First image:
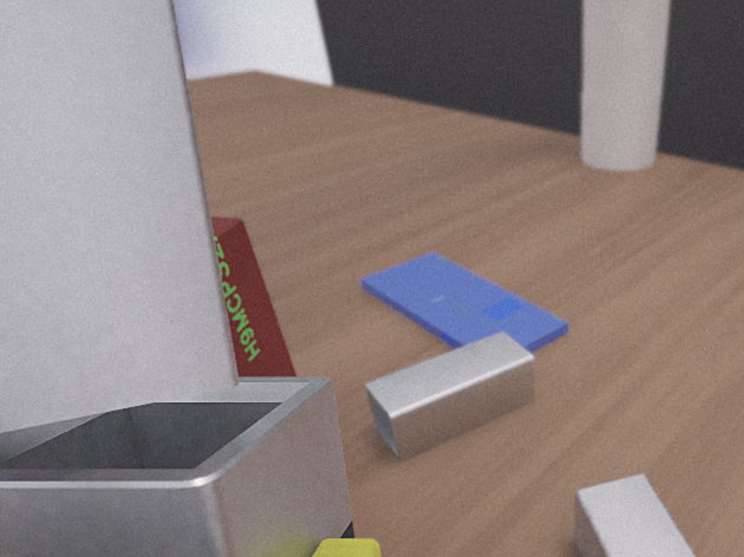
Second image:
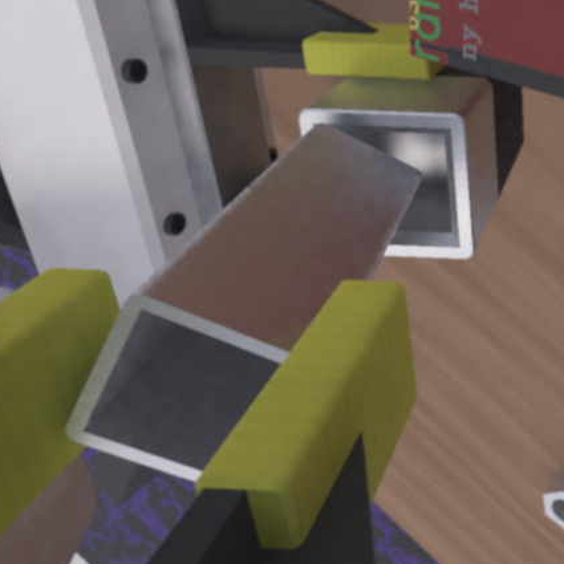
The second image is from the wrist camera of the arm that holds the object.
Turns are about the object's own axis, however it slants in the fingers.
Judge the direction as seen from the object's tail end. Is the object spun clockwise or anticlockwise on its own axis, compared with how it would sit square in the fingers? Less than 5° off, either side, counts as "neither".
Clockwise
